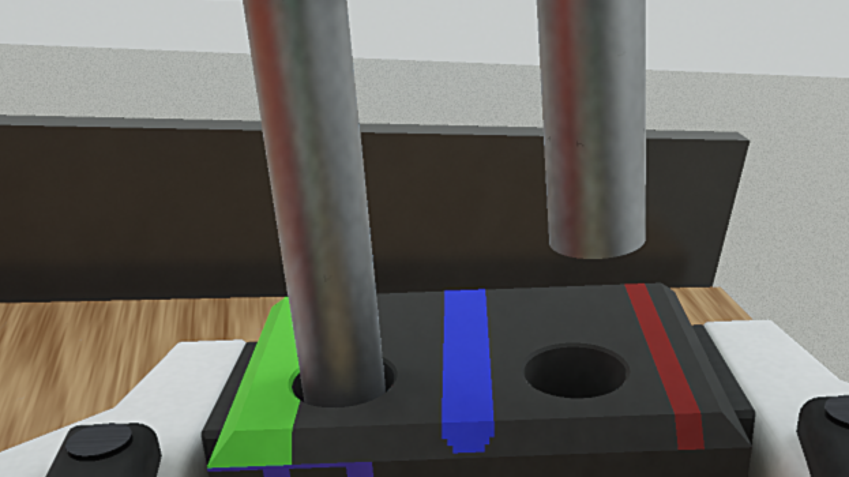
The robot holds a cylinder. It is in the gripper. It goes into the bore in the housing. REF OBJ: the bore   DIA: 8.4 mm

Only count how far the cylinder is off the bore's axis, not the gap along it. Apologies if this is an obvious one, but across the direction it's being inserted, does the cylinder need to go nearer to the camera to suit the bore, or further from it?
further

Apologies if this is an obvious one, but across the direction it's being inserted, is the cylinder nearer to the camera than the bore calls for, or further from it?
nearer

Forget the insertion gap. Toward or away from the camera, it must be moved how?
Away from the camera

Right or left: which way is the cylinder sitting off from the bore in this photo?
right

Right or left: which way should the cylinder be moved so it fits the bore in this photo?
left

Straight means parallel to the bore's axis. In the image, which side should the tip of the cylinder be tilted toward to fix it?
Left

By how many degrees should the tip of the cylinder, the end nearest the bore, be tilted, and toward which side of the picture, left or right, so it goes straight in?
3° to the left
